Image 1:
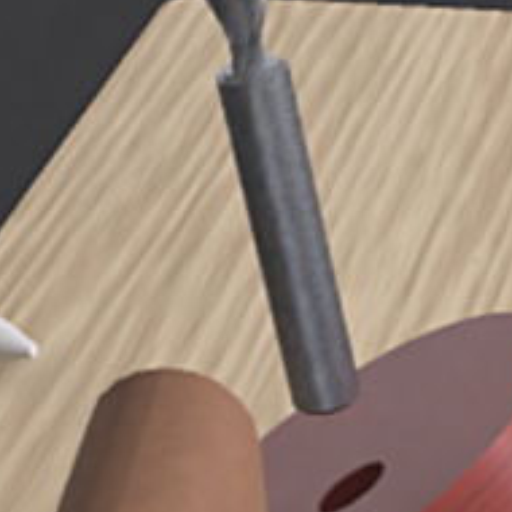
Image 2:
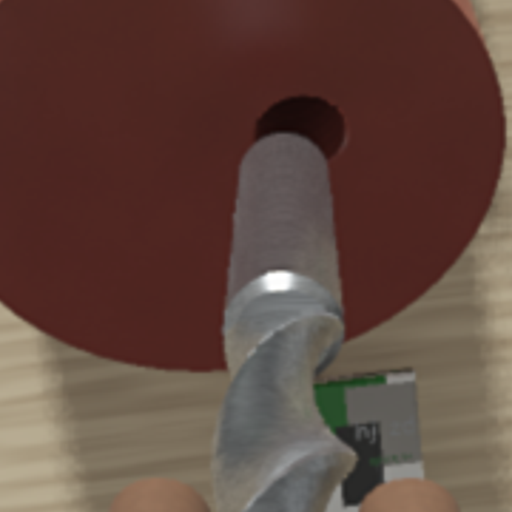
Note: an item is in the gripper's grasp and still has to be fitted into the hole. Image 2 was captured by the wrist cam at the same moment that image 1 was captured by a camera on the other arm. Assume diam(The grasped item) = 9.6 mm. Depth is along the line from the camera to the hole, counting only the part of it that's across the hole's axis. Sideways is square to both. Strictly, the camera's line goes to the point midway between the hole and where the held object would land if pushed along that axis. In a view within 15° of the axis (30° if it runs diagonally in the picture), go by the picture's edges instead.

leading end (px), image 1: x=327, y=402
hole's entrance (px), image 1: x=351, y=487
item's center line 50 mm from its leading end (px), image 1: x=248, y=53
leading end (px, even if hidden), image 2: x=284, y=174
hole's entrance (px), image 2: x=300, y=134
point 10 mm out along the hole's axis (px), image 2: x=310, y=187
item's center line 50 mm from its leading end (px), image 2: x=283, y=340
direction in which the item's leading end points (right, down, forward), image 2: [0.00, -0.48, 0.88]
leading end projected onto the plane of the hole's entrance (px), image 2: x=274, y=112
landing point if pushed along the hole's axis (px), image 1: x=376, y=467

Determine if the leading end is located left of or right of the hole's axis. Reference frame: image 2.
left

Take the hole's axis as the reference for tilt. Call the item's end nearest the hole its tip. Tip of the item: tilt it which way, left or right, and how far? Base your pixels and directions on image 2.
2.1° to the left

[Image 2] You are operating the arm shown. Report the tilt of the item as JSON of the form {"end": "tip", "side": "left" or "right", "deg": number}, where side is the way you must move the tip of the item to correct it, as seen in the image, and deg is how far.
{"end": "tip", "side": "left", "deg": 2.1}

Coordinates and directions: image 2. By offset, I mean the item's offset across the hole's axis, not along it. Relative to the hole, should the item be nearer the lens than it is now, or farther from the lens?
Farther

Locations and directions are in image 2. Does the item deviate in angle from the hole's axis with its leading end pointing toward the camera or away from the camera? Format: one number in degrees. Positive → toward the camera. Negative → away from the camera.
-23.1

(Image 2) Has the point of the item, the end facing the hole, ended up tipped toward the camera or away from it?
Away from it

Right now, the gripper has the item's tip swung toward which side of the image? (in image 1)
Left

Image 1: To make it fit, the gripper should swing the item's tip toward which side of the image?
Right

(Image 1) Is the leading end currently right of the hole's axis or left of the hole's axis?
right

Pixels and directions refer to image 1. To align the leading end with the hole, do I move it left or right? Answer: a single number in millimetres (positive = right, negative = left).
-4.5
